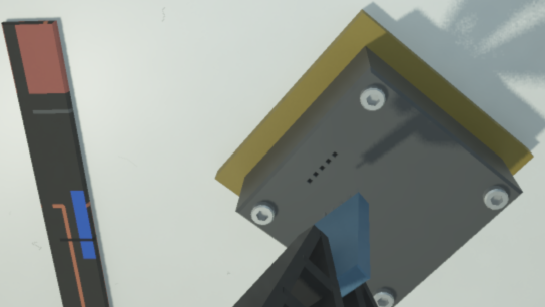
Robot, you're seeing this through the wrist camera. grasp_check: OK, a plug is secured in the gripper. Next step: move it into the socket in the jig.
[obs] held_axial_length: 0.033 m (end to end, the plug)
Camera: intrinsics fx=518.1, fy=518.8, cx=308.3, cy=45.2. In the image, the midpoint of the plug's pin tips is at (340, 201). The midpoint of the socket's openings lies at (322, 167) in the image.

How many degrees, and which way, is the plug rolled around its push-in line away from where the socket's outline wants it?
10° clockwise.

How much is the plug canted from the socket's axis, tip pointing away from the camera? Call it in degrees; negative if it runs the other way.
6

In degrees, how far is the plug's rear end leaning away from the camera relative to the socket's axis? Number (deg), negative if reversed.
-6

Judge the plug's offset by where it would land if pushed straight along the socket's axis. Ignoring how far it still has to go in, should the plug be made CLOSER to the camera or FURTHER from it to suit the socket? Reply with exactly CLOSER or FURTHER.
CLOSER

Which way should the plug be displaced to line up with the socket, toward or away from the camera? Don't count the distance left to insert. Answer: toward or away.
toward

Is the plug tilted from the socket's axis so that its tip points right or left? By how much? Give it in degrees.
Right, 4°

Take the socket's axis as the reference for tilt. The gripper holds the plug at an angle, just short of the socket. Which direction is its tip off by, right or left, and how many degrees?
Right, 4 degrees
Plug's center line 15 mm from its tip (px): (338, 236)
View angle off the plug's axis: 28°
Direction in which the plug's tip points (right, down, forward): [0.10, -0.20, 0.98]
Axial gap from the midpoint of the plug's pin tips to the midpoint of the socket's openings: 0.0127 m
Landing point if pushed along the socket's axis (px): (339, 173)
